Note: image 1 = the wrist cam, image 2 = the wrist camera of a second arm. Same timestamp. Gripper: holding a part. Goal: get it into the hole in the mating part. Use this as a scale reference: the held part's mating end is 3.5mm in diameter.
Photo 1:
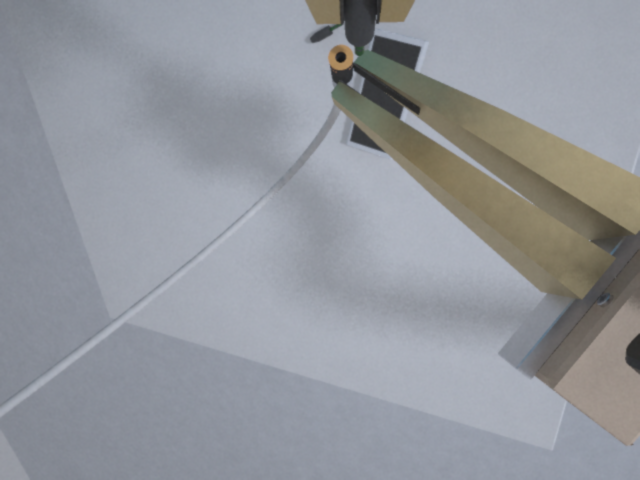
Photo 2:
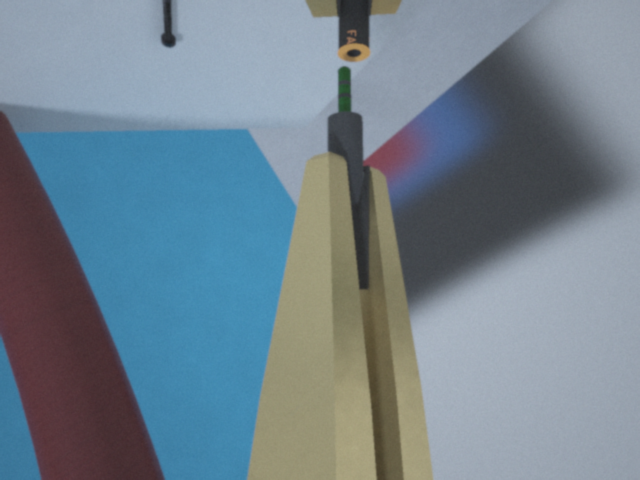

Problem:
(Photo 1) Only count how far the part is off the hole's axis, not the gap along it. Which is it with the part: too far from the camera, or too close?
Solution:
Too close to the camera, 2 mm.

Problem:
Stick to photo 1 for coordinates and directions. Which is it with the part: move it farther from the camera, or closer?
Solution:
Move it farther from the camera, 2 mm.

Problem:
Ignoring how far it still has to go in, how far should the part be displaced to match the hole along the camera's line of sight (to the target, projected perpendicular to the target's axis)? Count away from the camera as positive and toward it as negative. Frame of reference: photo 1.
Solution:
+2 mm

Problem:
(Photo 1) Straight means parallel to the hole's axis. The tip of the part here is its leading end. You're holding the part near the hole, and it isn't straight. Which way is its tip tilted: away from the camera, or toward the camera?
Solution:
away

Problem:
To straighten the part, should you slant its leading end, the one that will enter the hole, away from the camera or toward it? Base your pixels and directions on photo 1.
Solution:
toward

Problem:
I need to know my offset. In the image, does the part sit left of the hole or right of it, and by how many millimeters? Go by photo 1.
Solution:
Right of it, 7 mm

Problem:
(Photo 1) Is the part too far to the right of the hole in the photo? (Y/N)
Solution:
Y

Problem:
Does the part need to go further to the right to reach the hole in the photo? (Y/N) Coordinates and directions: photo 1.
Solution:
N
